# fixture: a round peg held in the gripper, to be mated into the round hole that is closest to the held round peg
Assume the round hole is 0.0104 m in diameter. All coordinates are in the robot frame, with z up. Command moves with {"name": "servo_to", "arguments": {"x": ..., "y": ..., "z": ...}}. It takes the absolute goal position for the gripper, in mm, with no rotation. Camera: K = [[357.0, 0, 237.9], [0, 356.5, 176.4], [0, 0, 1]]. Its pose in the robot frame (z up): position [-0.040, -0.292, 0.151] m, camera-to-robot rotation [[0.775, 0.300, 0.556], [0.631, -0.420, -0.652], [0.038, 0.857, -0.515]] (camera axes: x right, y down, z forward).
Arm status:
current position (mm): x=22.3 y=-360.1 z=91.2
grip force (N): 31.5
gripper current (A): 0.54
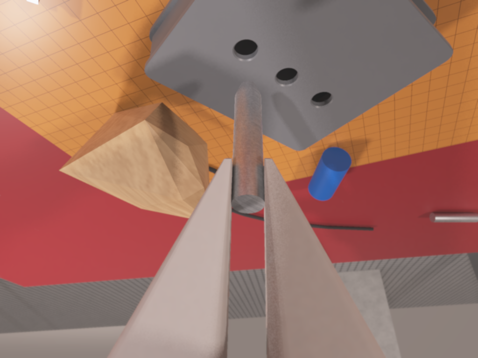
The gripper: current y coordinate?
-360.1 mm
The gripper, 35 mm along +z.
{"name": "servo_to", "arguments": {"x": 22.3, "y": -360.1, "z": 126.2}}
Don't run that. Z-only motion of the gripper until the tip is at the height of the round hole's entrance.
{"name": "servo_to", "arguments": {"x": 22.3, "y": -360.1, "z": 65.9}}
